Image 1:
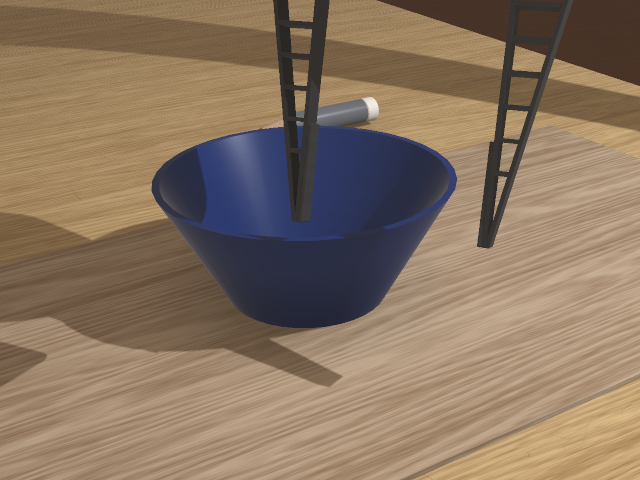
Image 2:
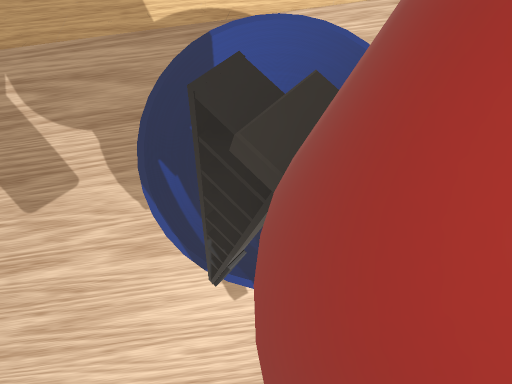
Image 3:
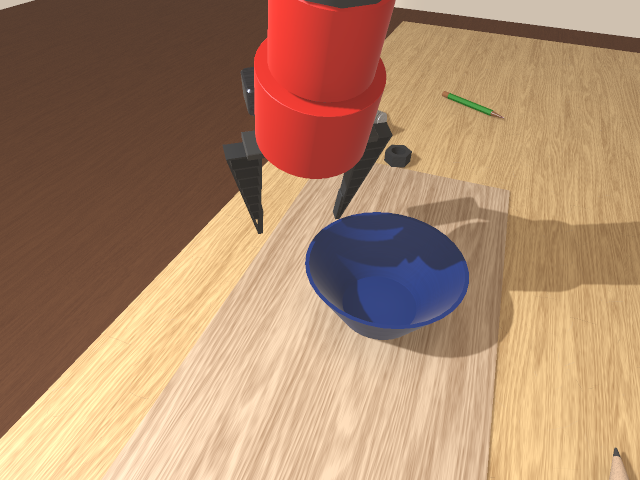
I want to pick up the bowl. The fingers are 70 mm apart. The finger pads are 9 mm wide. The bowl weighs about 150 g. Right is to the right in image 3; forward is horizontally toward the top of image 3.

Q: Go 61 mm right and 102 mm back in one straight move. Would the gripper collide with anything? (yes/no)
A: no
